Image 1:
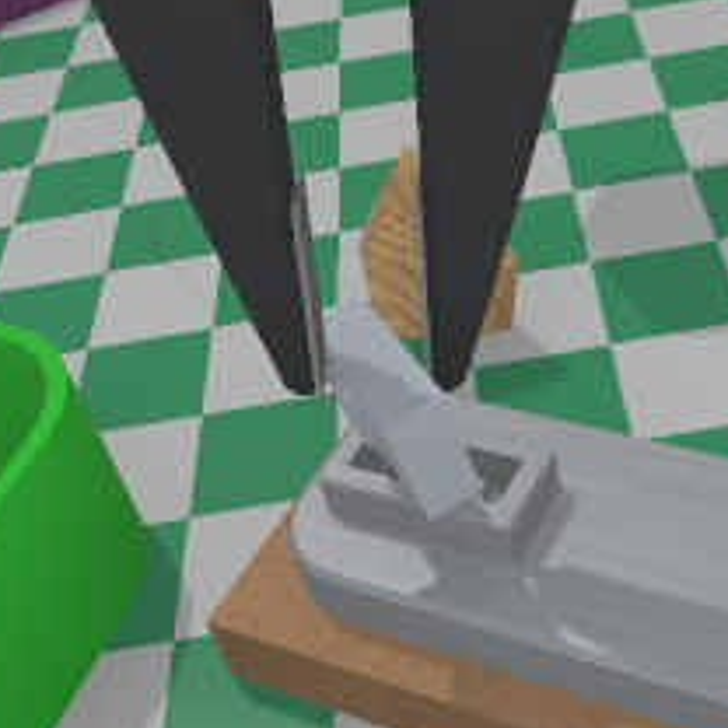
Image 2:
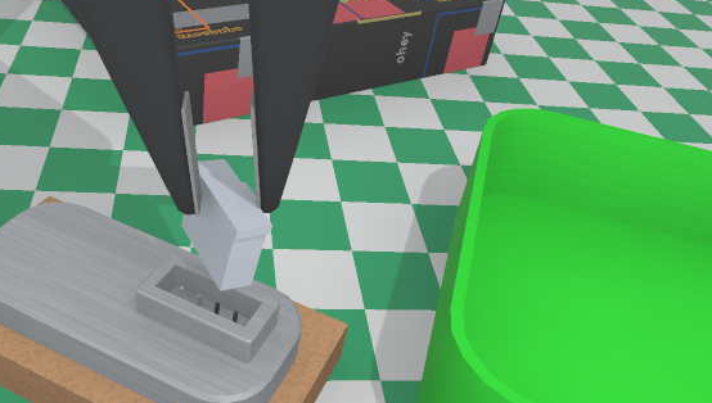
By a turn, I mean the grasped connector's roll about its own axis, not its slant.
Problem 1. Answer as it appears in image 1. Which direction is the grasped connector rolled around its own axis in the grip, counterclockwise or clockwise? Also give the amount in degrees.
Counterclockwise, 28 deg
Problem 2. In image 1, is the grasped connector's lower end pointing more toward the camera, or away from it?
Away
